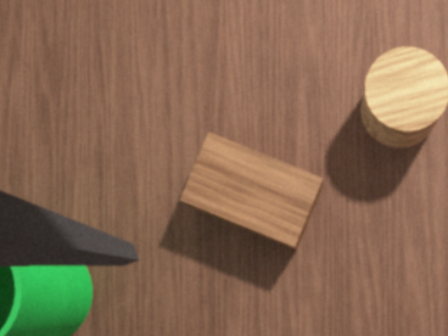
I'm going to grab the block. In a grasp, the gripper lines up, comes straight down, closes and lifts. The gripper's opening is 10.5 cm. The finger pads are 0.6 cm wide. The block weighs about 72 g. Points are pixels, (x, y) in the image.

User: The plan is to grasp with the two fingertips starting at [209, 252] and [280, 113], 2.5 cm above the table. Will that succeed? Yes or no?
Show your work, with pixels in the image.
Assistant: Way in: clear.
The fingers overlap it by 0.4 cm from their tips.
Width at the pads: 4.9 cm
Once gripped, the pads press on it head-on.
Weight: about 72 g
Center of mass: [254, 193], 0.7 cm horizontally from the middle of where it's gripped
The pads can hold that.
Answer: Yes
